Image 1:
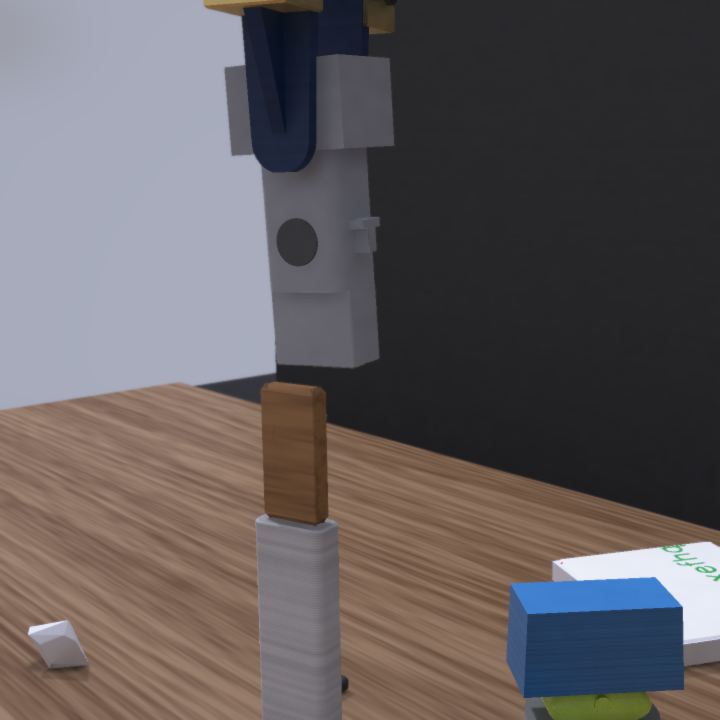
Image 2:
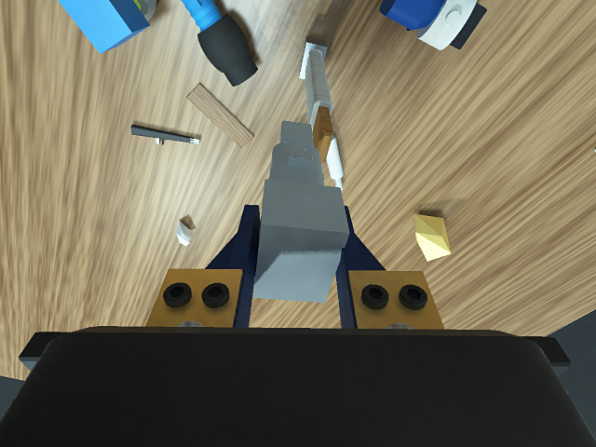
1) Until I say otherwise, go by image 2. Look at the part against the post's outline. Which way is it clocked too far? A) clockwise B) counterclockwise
B
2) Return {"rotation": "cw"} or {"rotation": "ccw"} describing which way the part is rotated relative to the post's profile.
{"rotation": "ccw"}
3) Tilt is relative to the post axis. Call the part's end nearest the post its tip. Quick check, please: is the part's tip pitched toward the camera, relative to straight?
Yes
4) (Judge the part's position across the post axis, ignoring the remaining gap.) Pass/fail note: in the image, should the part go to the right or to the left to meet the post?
To the right
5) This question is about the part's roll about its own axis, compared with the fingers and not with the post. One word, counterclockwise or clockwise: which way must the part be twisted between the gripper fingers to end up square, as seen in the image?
counterclockwise
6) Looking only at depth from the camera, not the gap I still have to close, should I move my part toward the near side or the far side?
Toward the far side.
